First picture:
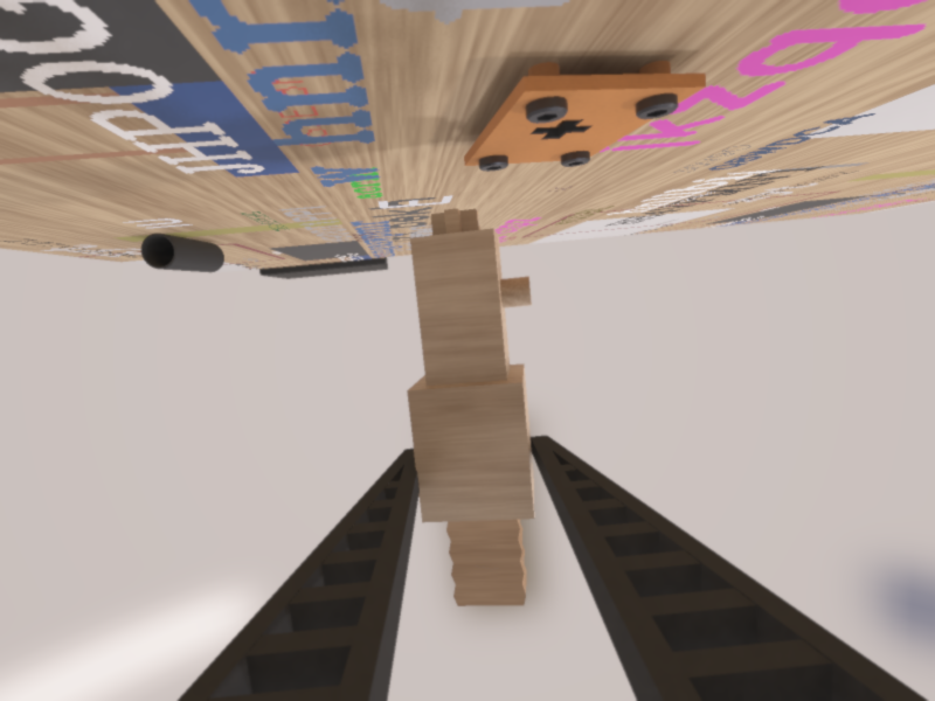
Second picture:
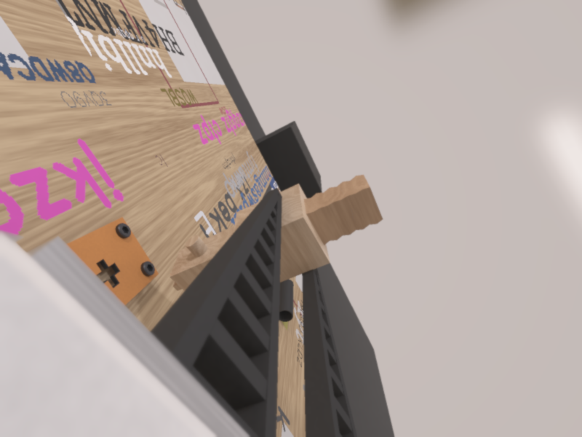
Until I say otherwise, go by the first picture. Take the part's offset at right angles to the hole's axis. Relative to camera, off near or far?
Far
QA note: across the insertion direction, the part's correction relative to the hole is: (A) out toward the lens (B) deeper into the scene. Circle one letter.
A
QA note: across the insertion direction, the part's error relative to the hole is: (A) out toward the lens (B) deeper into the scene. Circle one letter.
B
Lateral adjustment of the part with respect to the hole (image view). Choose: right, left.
Right
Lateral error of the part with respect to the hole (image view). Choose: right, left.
Left
